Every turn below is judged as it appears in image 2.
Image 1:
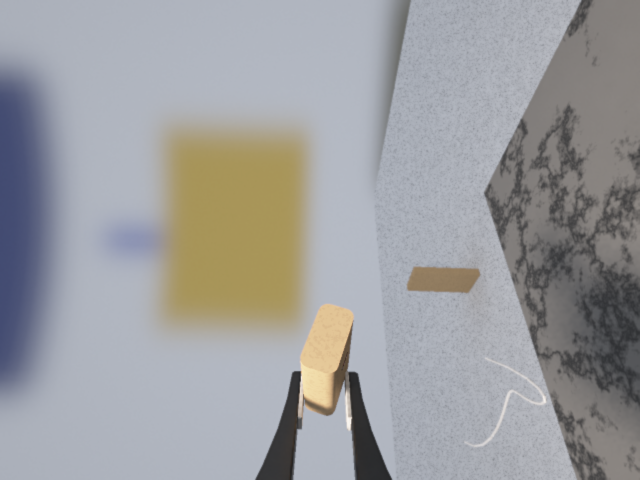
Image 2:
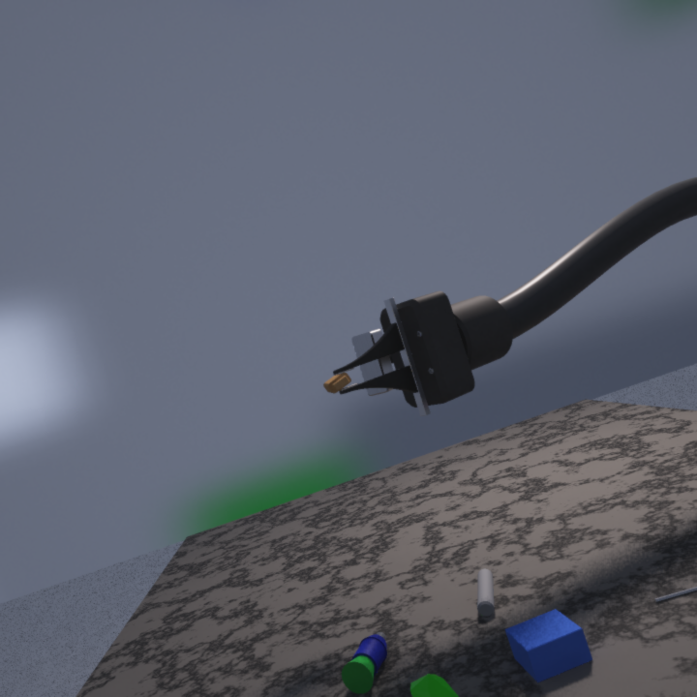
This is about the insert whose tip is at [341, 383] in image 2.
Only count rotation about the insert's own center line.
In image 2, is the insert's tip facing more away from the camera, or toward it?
Toward

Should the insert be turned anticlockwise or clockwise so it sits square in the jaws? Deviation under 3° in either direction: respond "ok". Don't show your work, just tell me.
Clockwise
